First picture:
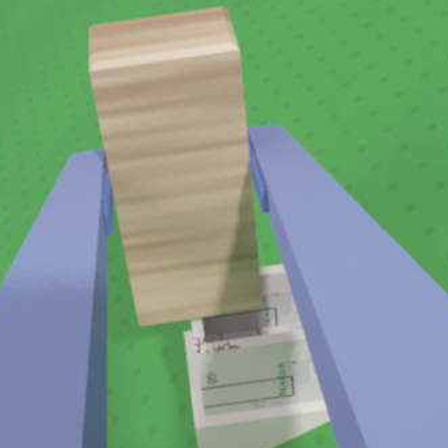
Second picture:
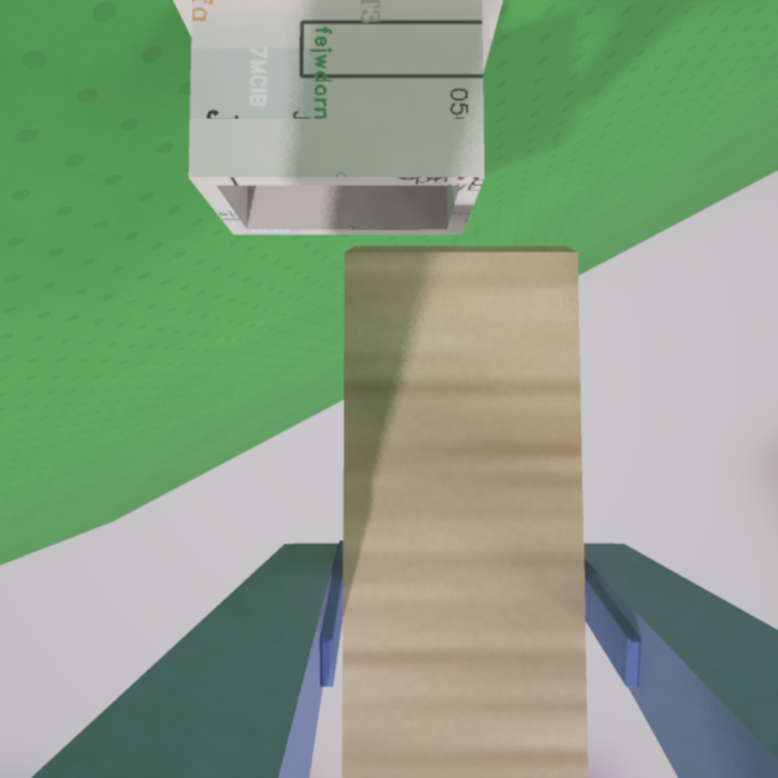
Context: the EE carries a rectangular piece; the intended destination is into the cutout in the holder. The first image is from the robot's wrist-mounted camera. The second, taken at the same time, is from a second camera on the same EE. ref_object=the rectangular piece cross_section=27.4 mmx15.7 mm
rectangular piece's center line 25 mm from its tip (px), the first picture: (185, 210)
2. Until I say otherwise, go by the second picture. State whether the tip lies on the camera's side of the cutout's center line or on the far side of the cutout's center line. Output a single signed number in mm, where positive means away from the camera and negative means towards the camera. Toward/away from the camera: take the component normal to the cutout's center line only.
0
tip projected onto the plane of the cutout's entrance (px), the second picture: (453, 208)
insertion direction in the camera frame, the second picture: [0.00, -1.00, 0.07]
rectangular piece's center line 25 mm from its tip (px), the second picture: (455, 454)
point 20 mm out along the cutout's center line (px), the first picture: (256, 240)
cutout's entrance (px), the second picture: (342, 209)
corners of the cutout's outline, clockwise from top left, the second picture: (215, 185), (460, 185), (447, 229), (246, 229)
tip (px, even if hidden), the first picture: (197, 293)
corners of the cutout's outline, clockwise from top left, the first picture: (196, 284), (314, 267), (333, 325), (205, 343)
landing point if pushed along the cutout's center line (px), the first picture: (200, 313)
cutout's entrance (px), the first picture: (262, 304)
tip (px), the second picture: (454, 260)
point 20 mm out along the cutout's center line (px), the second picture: (342, 362)
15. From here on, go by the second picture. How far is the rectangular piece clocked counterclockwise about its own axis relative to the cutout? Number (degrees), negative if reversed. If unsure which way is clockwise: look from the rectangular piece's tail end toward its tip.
0
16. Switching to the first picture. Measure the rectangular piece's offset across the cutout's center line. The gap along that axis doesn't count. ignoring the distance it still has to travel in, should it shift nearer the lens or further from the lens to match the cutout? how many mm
further from the lens, 1 mm
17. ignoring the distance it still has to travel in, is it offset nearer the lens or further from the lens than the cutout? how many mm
nearer the lens, 1 mm
